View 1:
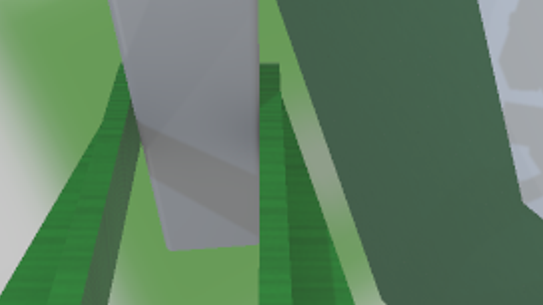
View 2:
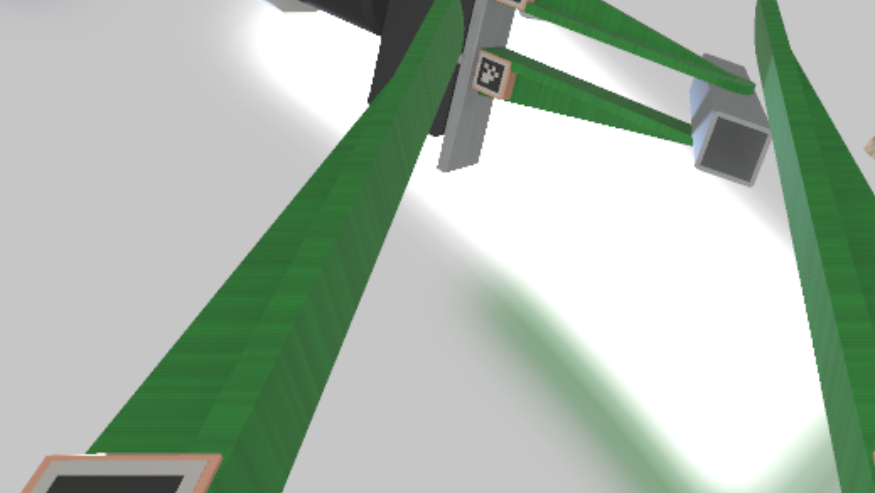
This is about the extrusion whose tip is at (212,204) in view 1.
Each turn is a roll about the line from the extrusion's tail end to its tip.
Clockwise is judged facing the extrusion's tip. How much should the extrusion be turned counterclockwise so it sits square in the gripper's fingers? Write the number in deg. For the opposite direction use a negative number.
4

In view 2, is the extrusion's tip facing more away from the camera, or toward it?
toward
